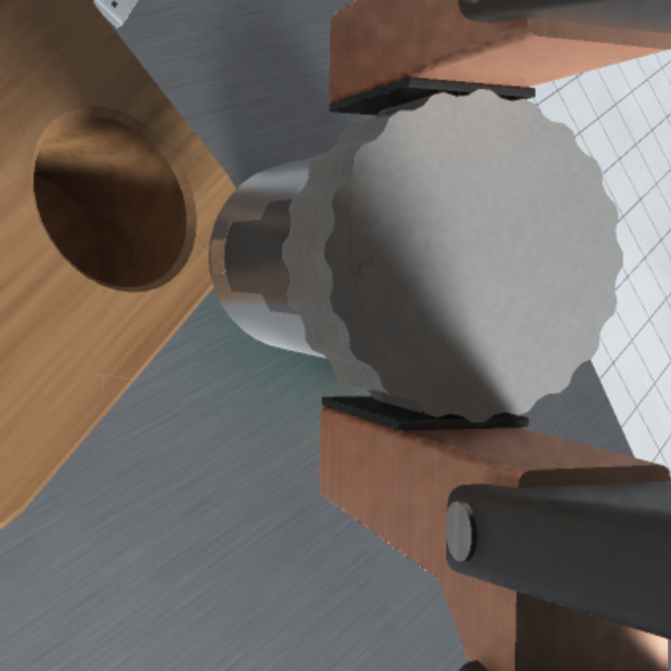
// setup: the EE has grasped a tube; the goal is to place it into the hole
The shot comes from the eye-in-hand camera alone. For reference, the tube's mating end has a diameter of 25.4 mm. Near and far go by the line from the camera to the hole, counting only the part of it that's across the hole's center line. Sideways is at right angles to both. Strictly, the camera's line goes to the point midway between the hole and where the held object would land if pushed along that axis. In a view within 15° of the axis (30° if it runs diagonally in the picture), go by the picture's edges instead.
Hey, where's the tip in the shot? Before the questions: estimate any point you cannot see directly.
x=297, y=256

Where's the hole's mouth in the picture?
x=118, y=197

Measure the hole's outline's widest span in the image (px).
183

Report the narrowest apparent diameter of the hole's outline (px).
139

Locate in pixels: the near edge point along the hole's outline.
x=50, y=227

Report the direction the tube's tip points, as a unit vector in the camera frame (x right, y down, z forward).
[-0.36, 0.02, 0.93]

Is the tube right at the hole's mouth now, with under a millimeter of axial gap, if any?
no

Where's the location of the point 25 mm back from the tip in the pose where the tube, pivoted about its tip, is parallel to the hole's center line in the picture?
x=431, y=196

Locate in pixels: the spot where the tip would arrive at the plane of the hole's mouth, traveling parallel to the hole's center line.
x=206, y=297

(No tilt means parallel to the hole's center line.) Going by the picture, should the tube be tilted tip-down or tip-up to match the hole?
tip-down

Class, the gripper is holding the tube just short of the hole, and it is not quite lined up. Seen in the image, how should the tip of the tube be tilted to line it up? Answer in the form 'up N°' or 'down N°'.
down 5°

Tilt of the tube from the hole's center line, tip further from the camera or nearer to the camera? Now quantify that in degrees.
30° further

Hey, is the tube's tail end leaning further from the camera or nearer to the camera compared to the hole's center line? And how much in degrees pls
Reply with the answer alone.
30° nearer

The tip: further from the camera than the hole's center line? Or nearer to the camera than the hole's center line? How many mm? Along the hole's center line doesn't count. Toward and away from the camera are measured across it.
6.3 mm further

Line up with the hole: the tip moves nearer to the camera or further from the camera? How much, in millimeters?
6.3 mm nearer
